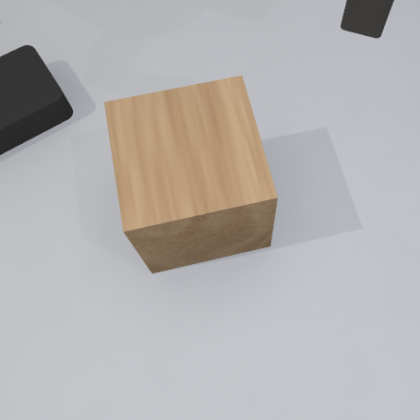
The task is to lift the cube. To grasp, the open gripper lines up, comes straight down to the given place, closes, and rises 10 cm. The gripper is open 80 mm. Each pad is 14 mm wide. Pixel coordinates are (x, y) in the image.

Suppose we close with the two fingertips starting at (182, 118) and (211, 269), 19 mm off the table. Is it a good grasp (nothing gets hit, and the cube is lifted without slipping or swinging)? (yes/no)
yes
